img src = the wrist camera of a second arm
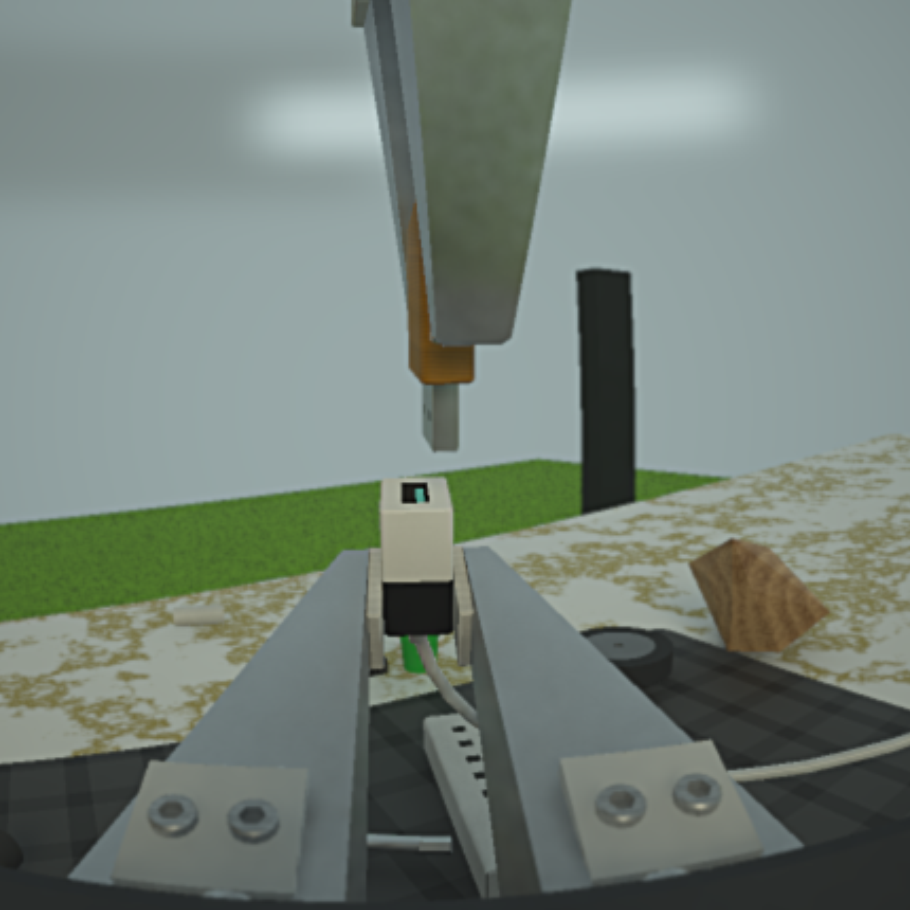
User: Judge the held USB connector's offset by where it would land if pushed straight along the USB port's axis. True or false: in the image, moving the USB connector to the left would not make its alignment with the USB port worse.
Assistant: True

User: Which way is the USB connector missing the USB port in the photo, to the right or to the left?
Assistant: It's missing it to the right.
